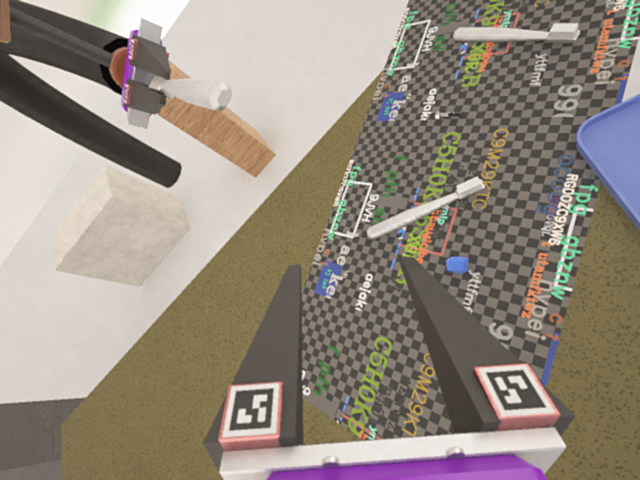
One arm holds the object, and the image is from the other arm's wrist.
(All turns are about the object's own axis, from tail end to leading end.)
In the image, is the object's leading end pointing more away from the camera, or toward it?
Toward
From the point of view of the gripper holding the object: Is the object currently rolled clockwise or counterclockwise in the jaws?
Counterclockwise
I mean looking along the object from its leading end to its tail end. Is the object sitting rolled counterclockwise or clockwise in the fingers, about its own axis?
Clockwise
